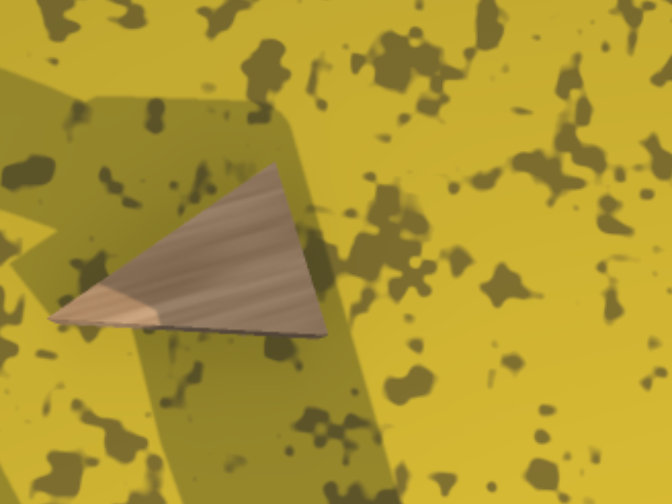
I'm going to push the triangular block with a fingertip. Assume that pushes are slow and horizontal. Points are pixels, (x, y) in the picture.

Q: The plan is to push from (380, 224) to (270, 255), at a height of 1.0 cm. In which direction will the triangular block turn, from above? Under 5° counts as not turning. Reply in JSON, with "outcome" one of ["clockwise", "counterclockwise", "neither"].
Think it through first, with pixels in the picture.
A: In the picture, it goes mostly left.
The center of mass is at (216, 275).
The push's line passes through the center of mass.
Pushing left, through the center of mass, slides it with almost no turn.
Answer: {"outcome": "neither"}
